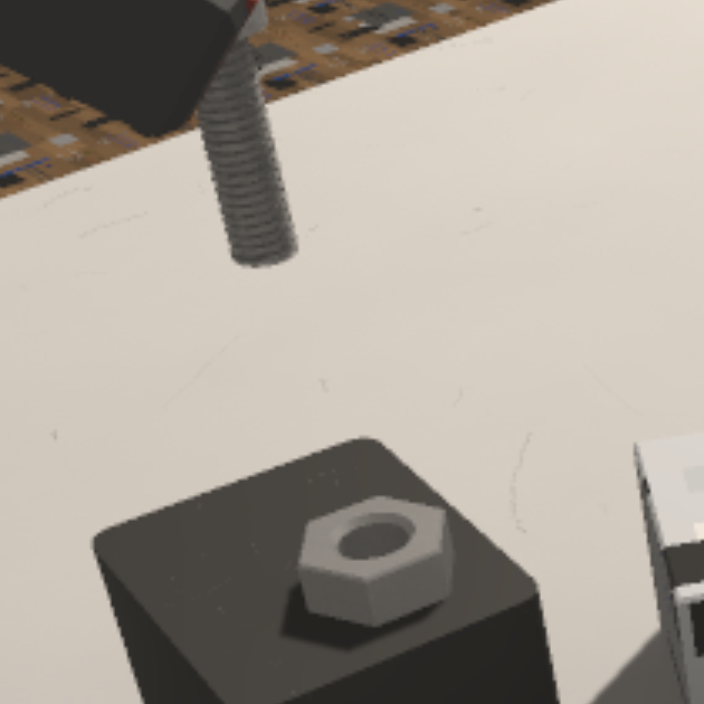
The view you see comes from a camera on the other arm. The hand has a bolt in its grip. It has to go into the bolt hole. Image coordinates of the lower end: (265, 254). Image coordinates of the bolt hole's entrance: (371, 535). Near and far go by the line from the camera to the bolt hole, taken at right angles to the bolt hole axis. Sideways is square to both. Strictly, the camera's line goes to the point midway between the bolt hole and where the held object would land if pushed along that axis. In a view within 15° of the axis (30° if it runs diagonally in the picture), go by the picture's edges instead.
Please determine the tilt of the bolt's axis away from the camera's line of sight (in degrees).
67°
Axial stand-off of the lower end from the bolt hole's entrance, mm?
40 mm
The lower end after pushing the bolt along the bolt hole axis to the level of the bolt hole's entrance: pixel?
(335, 537)
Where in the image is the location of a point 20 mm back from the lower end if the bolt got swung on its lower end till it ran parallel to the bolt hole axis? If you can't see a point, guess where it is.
(226, 94)
